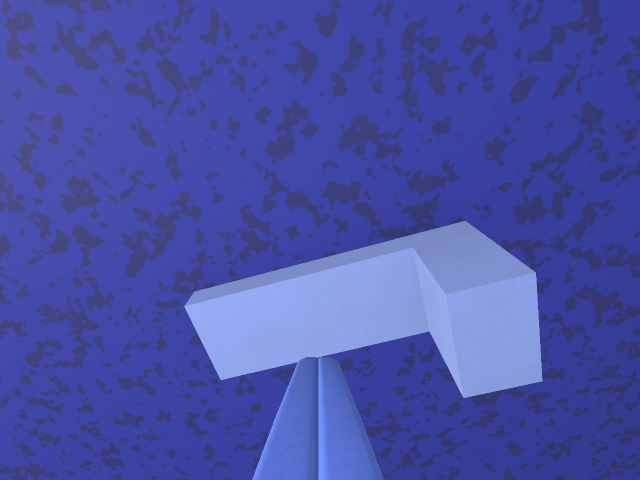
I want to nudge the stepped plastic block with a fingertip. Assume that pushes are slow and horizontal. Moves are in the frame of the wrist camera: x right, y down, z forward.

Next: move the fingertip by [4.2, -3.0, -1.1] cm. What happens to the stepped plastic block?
It slides, and turns clockwise by about 10° (seen from above).

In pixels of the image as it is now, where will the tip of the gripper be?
[508, 248]

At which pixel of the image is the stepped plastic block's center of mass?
[382, 305]

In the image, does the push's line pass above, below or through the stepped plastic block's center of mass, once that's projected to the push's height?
Above it
